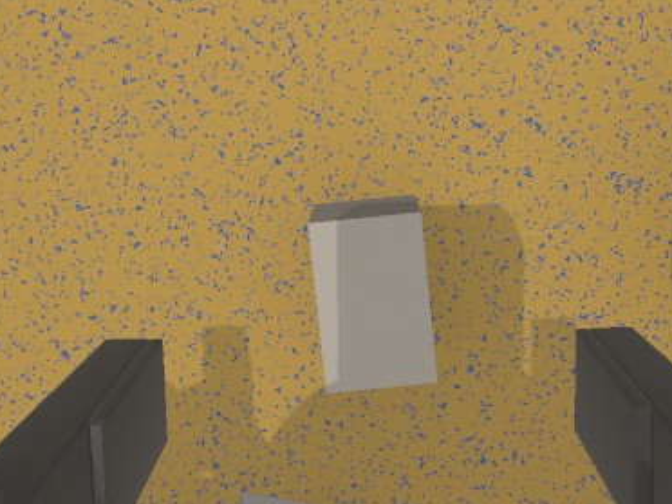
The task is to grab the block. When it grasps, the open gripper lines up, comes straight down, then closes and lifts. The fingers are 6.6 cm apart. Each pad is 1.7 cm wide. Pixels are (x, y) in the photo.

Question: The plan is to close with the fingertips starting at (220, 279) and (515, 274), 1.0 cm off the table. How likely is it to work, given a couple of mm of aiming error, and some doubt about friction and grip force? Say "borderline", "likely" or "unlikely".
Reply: likely
